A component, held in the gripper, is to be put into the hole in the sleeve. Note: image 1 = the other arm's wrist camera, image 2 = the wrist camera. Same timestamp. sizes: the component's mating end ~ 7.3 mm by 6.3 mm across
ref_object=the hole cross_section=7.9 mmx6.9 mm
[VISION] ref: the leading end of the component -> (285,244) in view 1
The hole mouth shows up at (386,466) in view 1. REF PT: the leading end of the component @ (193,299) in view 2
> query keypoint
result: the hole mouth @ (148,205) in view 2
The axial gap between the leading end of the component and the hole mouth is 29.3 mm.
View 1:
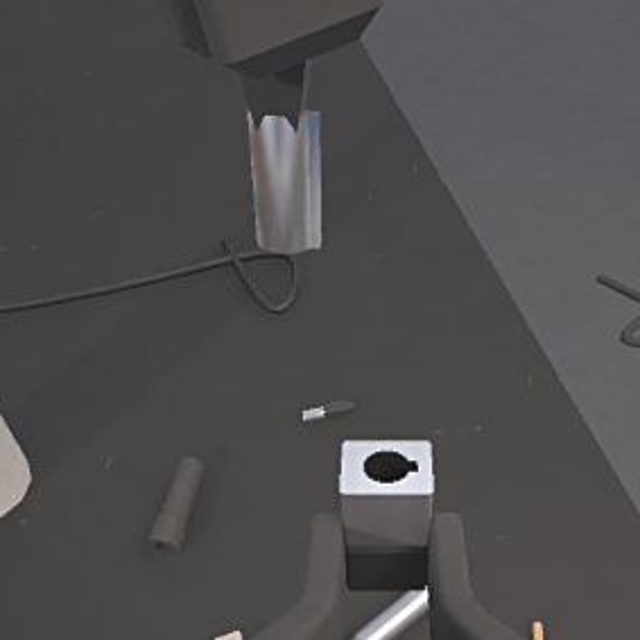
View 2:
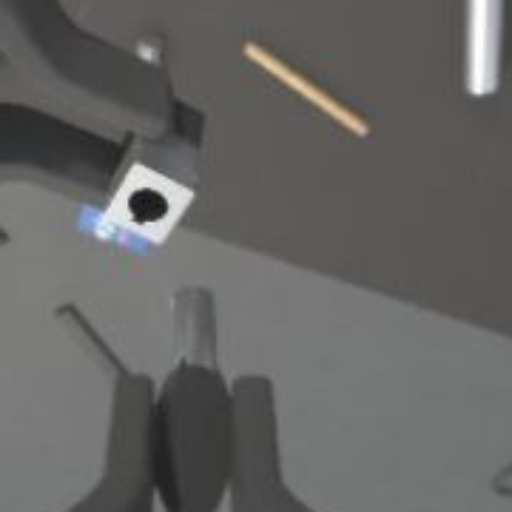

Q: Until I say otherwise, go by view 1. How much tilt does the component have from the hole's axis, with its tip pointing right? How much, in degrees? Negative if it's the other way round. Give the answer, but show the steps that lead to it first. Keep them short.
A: Tip at (285,244)
10 mm back along its center line: (280,144)
If it were straight, that would be at (273,147)
The difference has a component of 6.1 px right
At about 9.7 px/mm, that's 6.1 / 9.7 = 0.6 mm
Its tail end leans asin(0.6 / 10) = 3° that way, so its tip points left
Answer: -3

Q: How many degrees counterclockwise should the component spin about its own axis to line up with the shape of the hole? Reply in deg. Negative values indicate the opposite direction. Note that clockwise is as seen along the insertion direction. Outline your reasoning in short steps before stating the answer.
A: Across its tip, its midline runs from (253,243) to (316,246)
Matched to the hole, that would run from (253,243) to (316,246)
So it's rolled about 0°
Answer: 0

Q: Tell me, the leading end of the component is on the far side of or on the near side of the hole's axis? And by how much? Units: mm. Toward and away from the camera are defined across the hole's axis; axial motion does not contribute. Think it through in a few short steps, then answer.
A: View 1: tip at (285,244), hole at (386,466)
View 2: tip at (193,299), hole at (148,205)
Let g be the gap along the axis, d the offset away from view 1's camera, and s the offset to the right in view 1
s ≈ -11.2 mm
In view 1 it looks 25.2 mm out along the axis: 0.73 g + 0.68 d + 0.05 s = 25.2
In view 2 it looks 8.6 mm across the axis (right is positive): 0.98 d - 0.22 s = 8.6
Solving: g = 29.5 mm, d = 6.3 mm
Answer: far side, 6.3 mm

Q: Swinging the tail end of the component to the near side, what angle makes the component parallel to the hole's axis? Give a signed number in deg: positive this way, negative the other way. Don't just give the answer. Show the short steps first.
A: If it were straight, the component would be seen about 65° from end-on
It's seen about 72° from end-on
Its tail end leans 72 - 65 = 7° to the far side, so its tip points to the near side
Answer: 7
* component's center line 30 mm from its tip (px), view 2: (191,497)
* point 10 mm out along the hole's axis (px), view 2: (140,245)
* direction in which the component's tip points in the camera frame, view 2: [0.01, -0.85, 0.52]
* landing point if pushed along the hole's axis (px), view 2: (210,170)
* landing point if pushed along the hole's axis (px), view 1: (308,441)
